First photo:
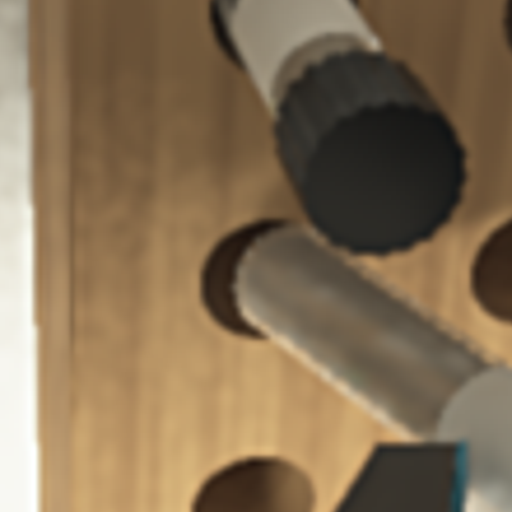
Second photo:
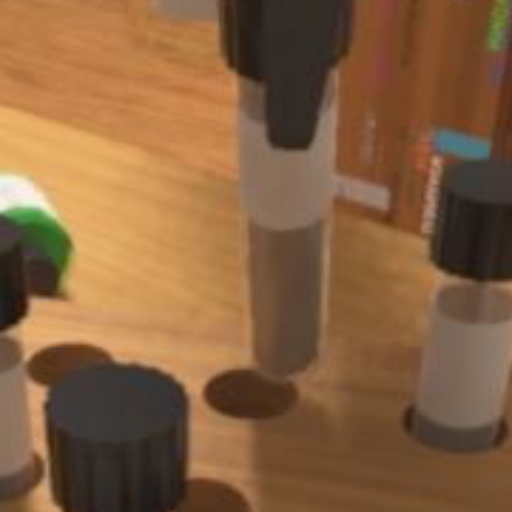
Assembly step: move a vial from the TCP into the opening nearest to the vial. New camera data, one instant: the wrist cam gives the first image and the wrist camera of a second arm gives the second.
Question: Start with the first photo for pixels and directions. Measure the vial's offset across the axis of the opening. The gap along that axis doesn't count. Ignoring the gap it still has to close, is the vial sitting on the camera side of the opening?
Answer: Yes
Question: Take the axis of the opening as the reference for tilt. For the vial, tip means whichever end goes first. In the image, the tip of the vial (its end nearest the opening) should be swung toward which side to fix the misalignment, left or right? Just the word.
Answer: right
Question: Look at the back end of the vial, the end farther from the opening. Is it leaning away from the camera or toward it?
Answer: Away
